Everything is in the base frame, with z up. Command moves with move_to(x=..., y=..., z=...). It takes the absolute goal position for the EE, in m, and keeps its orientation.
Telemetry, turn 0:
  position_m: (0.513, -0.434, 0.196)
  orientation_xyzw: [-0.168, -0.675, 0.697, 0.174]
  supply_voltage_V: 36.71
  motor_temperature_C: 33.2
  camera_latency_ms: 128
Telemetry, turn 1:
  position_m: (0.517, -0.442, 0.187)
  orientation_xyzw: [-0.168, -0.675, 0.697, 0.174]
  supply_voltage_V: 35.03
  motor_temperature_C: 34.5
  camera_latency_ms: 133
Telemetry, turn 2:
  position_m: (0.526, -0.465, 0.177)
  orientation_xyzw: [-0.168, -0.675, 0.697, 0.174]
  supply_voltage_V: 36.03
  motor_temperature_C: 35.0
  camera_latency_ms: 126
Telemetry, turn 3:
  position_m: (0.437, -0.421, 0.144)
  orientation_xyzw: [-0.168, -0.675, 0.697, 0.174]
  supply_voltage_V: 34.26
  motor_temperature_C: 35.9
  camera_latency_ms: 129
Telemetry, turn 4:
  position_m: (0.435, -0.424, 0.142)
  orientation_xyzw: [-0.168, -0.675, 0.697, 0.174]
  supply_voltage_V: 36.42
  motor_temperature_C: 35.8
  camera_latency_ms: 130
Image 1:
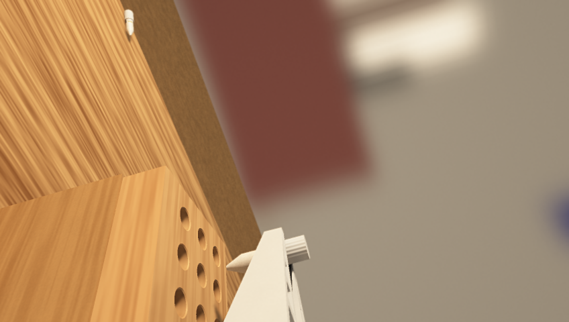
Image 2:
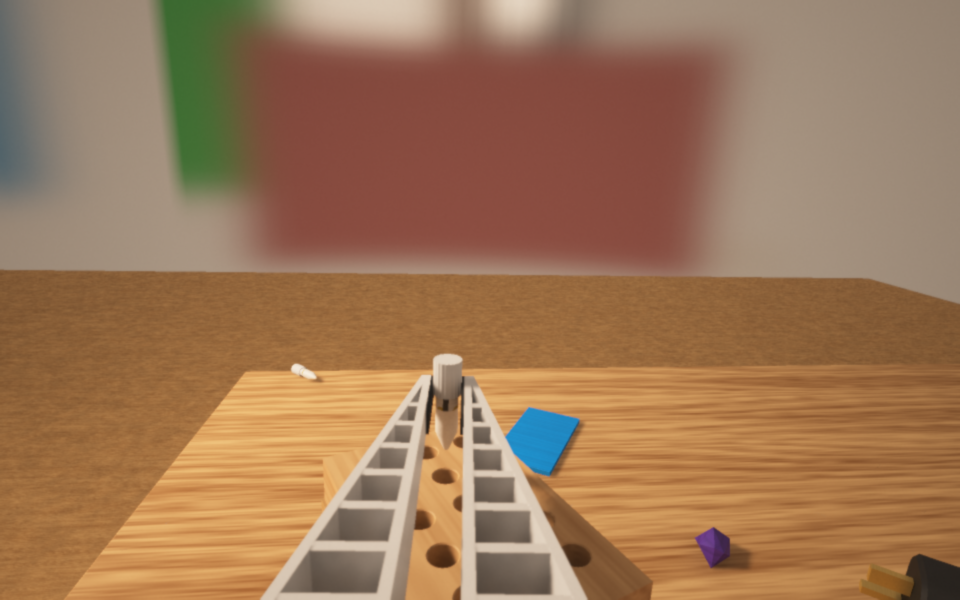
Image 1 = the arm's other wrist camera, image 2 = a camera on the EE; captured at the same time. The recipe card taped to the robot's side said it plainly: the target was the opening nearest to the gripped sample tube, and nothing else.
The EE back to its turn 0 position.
move_to(x=0.513, y=-0.434, z=0.196)
